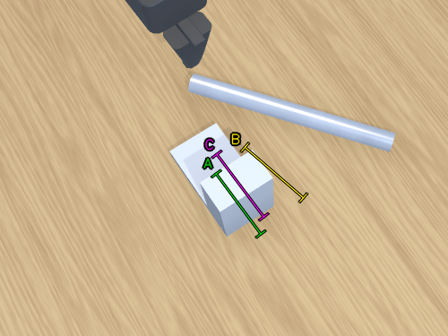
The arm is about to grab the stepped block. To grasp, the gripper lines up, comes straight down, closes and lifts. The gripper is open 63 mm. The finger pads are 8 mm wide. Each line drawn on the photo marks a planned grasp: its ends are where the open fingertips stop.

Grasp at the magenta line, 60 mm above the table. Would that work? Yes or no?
Yes
